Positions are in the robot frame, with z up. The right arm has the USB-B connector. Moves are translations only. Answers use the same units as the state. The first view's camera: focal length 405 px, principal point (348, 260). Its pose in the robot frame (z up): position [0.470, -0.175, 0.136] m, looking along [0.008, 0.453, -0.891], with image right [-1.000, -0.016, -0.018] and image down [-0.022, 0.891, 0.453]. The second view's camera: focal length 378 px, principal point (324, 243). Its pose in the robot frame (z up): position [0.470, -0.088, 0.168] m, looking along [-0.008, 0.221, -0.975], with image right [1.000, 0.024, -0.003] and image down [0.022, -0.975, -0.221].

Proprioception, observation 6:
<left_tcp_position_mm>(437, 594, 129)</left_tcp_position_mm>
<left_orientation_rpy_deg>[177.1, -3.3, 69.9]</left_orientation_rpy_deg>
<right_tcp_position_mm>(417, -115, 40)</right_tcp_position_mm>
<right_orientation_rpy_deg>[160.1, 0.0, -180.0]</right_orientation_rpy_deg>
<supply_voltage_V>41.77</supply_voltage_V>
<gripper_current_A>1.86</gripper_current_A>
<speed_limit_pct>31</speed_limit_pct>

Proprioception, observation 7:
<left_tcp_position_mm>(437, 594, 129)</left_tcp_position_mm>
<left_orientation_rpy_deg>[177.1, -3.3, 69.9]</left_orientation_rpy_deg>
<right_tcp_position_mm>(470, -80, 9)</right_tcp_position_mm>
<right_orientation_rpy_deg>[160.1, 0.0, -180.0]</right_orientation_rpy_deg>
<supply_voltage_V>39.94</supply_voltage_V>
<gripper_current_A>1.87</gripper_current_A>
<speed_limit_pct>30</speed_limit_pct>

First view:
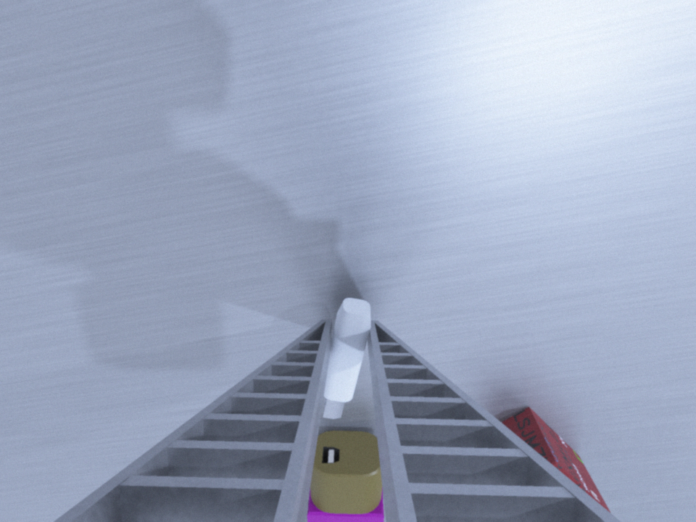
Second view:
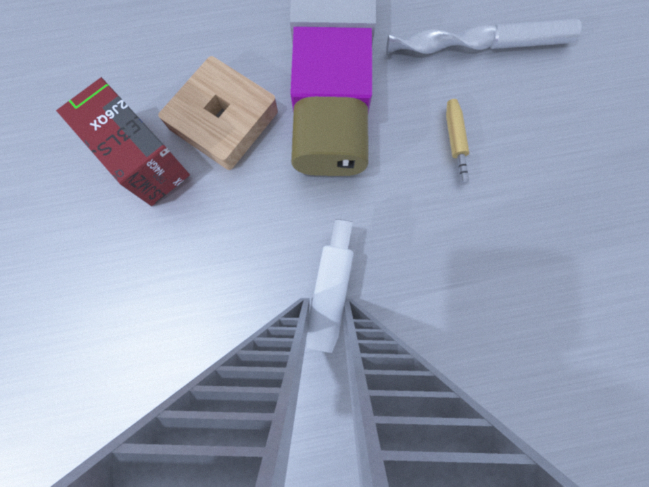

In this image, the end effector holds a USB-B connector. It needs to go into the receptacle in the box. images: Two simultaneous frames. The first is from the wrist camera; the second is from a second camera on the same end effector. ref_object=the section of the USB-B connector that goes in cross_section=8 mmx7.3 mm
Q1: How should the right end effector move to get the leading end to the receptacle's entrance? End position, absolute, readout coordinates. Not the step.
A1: (471, -54, 9)
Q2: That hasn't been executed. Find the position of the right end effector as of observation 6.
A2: (417, -115, 40)
